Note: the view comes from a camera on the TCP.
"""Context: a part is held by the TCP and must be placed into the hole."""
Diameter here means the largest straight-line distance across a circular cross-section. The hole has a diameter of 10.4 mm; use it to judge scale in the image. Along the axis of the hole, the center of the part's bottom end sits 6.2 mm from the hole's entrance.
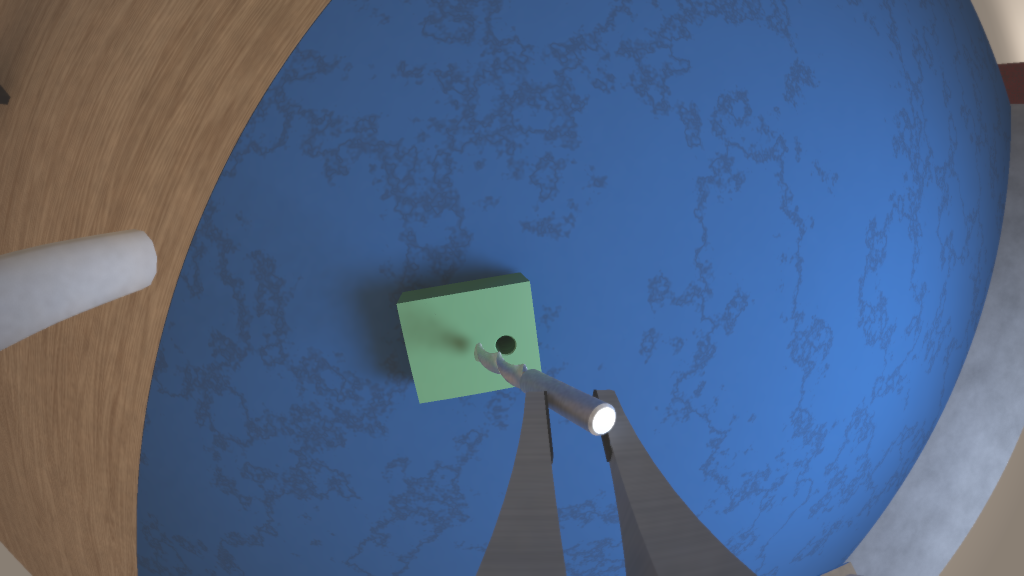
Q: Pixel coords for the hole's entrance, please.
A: [505, 345]
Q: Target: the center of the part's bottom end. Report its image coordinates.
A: [478, 351]
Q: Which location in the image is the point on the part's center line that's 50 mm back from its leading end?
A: [523, 377]
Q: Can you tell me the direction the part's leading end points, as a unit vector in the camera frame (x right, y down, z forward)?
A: [-0.42, -0.05, 0.90]
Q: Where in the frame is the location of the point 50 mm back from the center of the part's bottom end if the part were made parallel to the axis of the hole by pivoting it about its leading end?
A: [488, 396]
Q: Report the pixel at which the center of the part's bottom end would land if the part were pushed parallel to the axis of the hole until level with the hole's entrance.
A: [477, 347]
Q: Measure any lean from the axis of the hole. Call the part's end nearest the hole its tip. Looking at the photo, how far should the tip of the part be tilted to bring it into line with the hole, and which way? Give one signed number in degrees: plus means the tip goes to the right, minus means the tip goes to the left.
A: 18°
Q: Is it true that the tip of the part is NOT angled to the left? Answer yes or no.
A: no
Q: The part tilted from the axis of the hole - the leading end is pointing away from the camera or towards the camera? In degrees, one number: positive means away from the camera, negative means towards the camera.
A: 3
